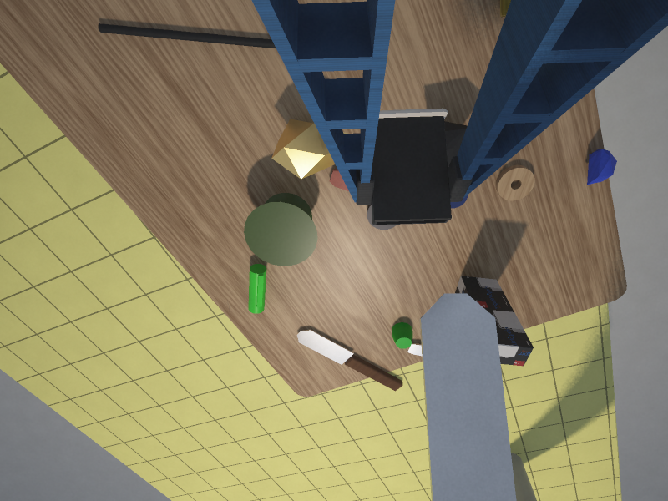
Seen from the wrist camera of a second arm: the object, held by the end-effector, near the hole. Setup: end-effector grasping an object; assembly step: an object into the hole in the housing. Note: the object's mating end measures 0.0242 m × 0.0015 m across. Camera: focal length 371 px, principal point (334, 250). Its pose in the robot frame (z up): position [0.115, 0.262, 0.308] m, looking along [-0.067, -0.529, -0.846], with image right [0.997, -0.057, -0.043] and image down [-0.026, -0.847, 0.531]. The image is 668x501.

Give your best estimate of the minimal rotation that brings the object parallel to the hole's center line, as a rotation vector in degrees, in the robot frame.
[6, 1, 1]
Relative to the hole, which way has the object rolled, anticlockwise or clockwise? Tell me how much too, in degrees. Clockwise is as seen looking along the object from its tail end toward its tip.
Clockwise, 2 degrees
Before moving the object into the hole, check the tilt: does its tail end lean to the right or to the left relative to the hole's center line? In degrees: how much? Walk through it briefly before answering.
Tip at (455, 293)
50 mm back along its center line: (470, 462)
If it were straight, that would be at (467, 455)
The difference has a component of 1.5 px to the right
At about 3.49 px/mm, that's 1.5 / 3.49 = 0.4 mm
Its tail end leans asin(0.4 / 50) = 0° that way
Answer: 0 degrees
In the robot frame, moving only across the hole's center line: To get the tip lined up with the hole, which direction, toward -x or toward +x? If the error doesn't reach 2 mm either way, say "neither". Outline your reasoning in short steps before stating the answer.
Move to the right ≈ -13.5 mm, along [0.98, 0.13, 0.14]
Move away from the viewer ≈ 18.0 mm, along [0.19, -0.63, -0.75]
x: -13.5 × 0.98 + 18.0 × 0.19 = -9.8 mm
Answer: -x
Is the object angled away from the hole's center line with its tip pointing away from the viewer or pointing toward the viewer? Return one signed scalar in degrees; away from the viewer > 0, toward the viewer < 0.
+6
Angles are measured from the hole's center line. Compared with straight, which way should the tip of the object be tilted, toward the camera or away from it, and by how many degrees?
Toward the camera, 6°
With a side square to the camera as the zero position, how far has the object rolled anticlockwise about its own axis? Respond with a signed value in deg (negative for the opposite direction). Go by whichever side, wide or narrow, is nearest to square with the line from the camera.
-20
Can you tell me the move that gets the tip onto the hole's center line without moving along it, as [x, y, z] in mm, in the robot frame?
[-9.8, -13.1, -15.4]
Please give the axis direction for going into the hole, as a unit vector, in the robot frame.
[-0.01, 0.77, -0.64]
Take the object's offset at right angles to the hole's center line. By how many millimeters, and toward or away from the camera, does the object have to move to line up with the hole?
18.0 mm away from the camera.
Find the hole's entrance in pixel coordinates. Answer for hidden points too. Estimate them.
(411, 222)
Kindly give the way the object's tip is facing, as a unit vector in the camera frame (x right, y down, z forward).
[-0.01, -0.97, 0.25]
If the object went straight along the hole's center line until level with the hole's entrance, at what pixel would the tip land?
(448, 208)
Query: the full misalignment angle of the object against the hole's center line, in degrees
6 degrees
